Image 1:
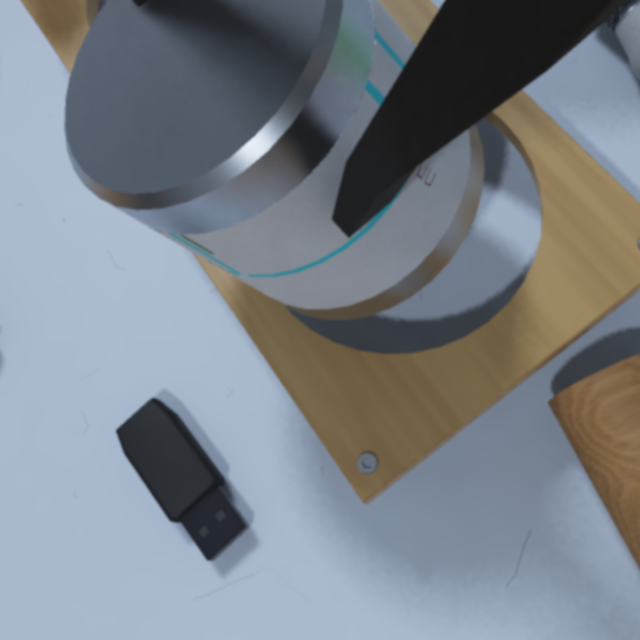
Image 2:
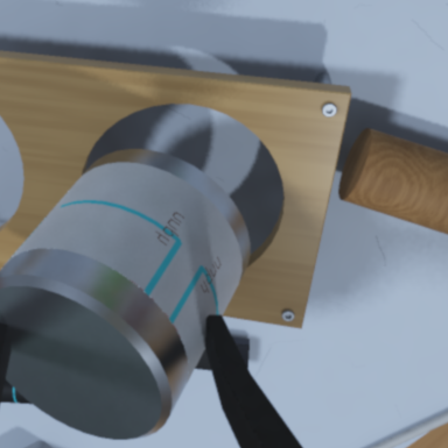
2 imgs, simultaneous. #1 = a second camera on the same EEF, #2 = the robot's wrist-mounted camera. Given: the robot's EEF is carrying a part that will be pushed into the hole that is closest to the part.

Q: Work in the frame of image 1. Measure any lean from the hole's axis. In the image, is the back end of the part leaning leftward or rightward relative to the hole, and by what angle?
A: Leftward, 17.0°
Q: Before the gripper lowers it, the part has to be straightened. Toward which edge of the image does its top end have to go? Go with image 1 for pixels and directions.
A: Right
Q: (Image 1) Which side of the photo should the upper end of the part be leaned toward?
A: The right.
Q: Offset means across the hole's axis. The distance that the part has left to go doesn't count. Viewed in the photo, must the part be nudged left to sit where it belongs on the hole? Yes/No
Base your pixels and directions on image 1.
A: No
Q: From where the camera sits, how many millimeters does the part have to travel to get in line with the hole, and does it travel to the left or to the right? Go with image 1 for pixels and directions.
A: 6 mm, to the right
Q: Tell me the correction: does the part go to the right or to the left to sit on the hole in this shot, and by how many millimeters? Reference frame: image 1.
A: To the right, 6 millimeters
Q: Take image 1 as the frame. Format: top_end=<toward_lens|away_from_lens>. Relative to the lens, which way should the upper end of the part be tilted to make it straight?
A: top_end=toward_lens
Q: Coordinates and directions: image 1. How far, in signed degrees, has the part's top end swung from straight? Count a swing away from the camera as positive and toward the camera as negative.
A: +11.3°
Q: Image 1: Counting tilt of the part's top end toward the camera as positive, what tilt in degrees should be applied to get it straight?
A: 11.3°
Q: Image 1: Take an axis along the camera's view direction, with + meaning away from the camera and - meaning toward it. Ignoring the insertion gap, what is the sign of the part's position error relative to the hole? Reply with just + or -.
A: +
